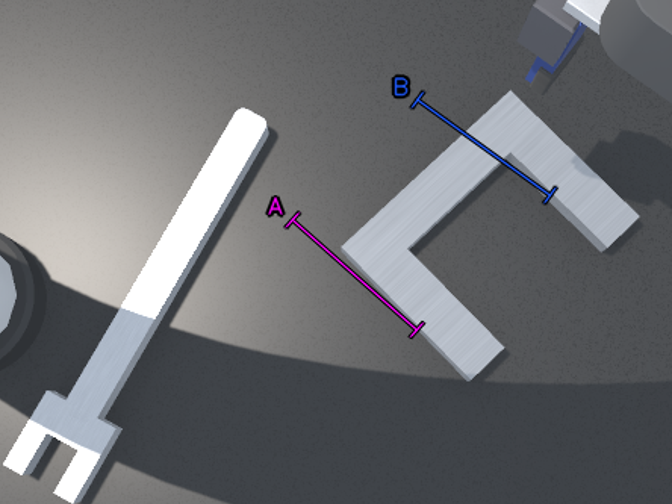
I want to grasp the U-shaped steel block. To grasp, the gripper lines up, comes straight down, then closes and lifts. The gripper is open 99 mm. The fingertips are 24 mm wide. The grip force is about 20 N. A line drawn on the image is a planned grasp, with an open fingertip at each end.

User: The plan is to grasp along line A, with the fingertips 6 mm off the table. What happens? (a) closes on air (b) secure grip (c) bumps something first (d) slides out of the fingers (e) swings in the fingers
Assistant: c
